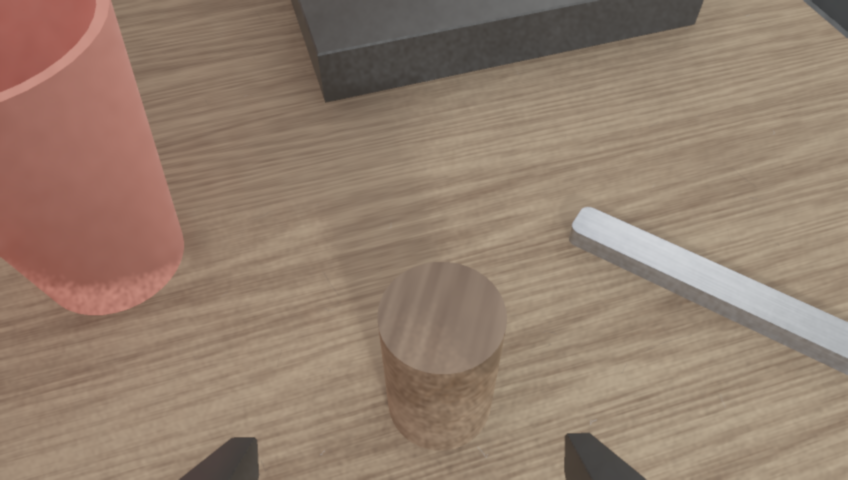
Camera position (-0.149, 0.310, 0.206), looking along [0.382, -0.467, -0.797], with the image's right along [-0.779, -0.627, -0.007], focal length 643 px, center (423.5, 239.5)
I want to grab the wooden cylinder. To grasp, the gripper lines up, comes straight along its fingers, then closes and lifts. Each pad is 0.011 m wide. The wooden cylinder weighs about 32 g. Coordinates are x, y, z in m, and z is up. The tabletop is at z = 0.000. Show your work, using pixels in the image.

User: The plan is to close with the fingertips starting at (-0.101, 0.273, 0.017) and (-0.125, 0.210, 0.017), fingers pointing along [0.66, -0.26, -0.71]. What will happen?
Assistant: Open fingertips: (379, 472) and (565, 367)
Their height above the table: 0.017 m
Way in: clear.
The fingers overlap it by 0.006 m from their tips.
They only catch its edge, so the first finger pushes it aside.
Answer: A finger catches its edge, and pushes it aside.
